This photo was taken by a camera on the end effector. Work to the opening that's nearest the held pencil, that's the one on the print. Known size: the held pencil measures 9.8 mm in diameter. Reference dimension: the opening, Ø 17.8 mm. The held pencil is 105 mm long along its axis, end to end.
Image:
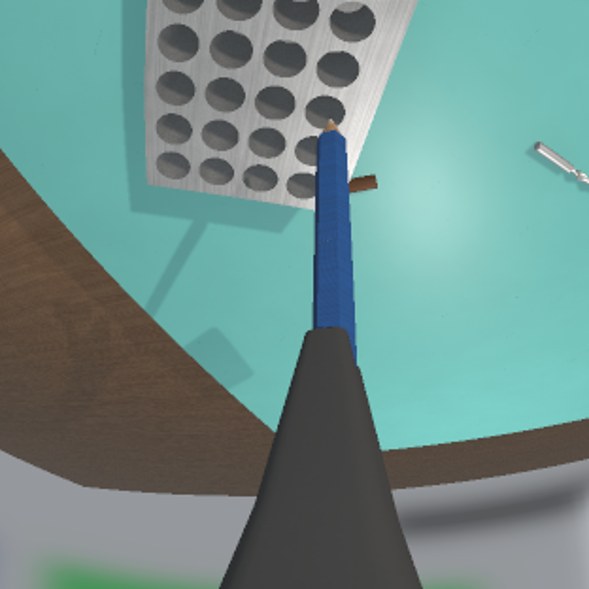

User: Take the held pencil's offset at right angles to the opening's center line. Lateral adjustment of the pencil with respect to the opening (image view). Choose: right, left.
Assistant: Right
